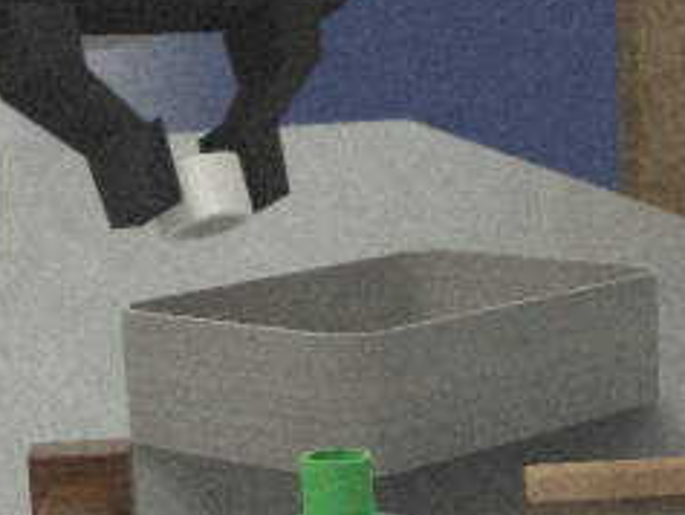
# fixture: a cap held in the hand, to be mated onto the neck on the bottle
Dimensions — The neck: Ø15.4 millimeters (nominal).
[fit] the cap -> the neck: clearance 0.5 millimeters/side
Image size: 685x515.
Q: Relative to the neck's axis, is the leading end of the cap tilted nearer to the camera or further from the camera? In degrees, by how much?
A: 19° nearer

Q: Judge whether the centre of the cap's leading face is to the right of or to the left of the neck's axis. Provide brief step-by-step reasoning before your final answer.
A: Leading end at [207, 227], neck at [335, 455]
Gap along the axis ≈ 46.4 mm
Pushed straight on, it lands at [220, 433]
Its miss has a component of 114.0 px to the left
Scale that way ≈ 4.52 px/mm
Offset = 114.0 / 4.52 = 25.2 mm
So: left

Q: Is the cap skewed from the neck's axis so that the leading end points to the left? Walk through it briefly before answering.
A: Leading end at [207, 227]
10 mm back along its center line: [195, 184]
If it were straight, that would be at [204, 182]
The difference has a component of 9.2 px to the left
At about 4.54 px/mm, that's 9.2 / 4.54 = 2.0 mm
Its top leans asin(2.0 / 10) = 12° that way, so its leading end points to the right
So: no

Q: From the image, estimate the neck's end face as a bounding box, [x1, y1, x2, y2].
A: [300, 447, 371, 463]

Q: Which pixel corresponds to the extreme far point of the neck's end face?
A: [334, 447]

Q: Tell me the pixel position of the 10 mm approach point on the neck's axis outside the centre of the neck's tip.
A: [333, 409]

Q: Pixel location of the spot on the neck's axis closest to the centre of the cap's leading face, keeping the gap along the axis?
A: [325, 239]
